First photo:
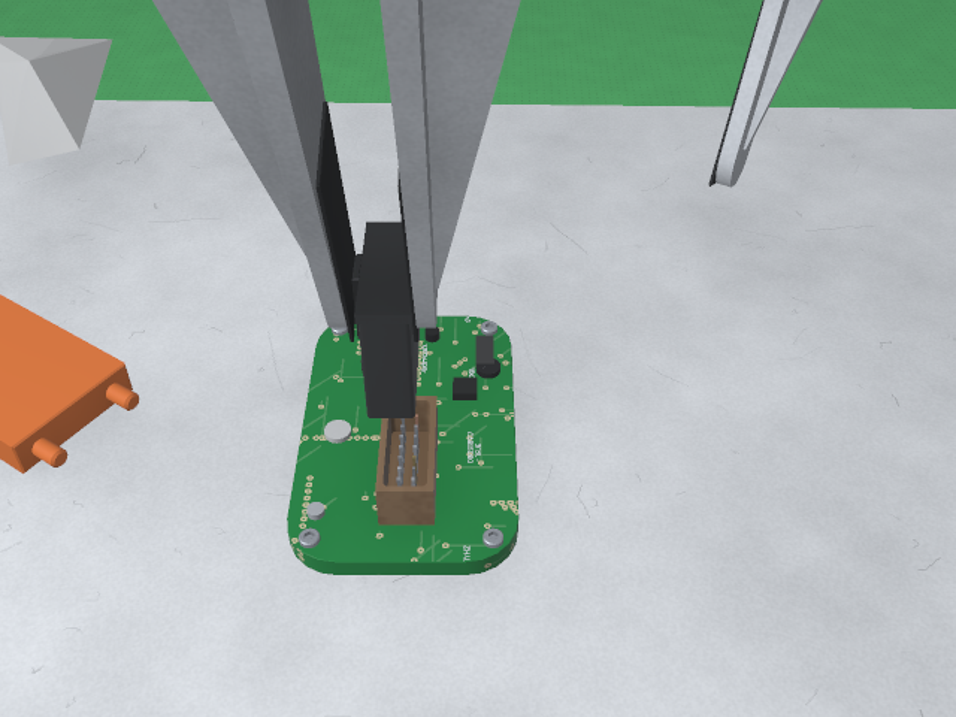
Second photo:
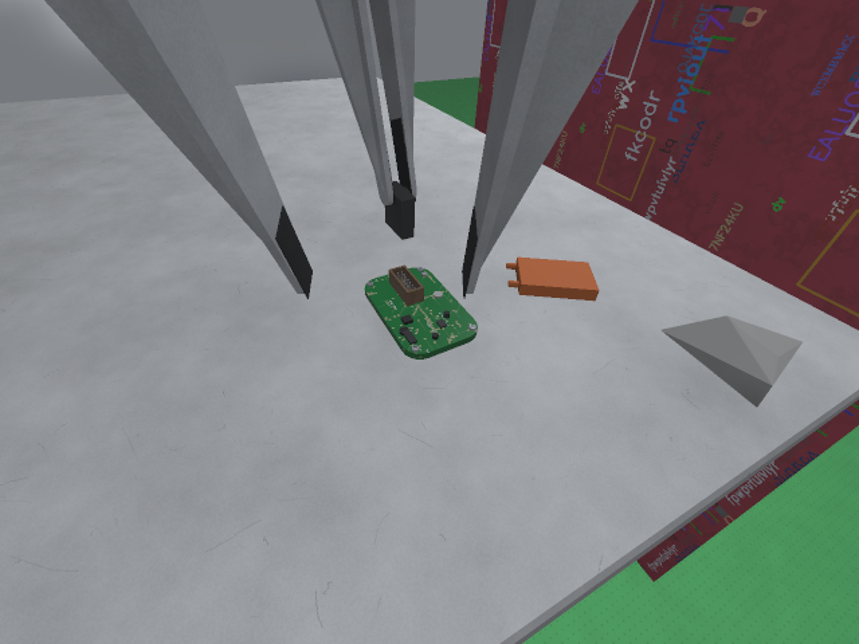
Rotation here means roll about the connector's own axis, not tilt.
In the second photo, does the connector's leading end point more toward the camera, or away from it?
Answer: away
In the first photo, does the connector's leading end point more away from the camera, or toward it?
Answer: away
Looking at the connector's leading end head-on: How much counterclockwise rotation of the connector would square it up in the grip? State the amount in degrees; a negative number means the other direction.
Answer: 0
